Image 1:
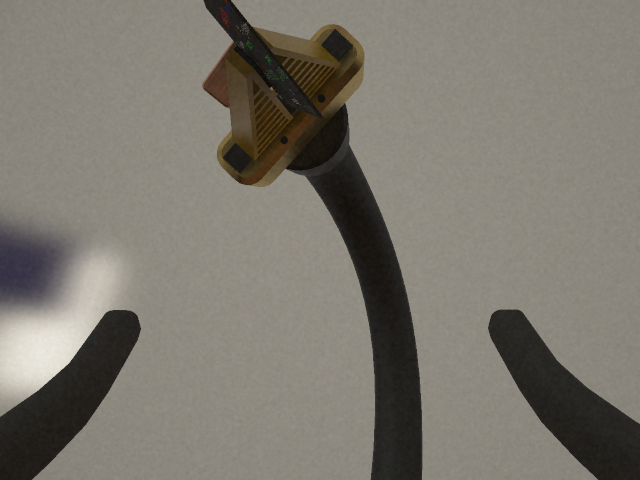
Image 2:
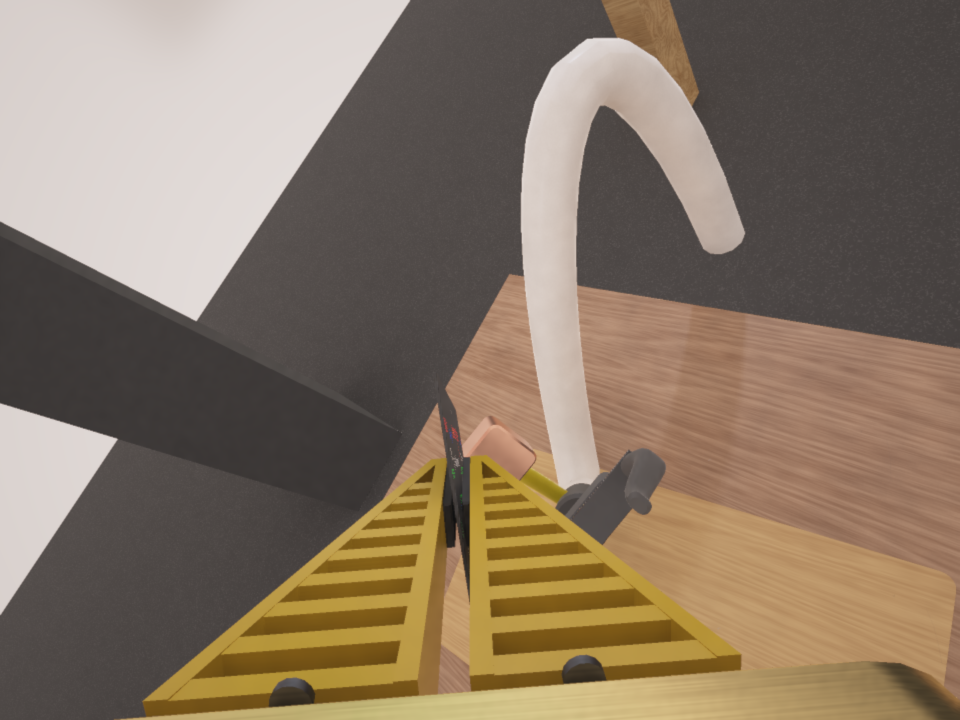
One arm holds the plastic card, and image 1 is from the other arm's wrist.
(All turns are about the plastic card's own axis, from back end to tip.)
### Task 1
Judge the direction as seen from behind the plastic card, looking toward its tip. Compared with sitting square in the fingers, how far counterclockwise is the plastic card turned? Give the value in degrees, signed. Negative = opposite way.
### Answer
6
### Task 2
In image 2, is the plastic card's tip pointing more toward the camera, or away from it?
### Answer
Away
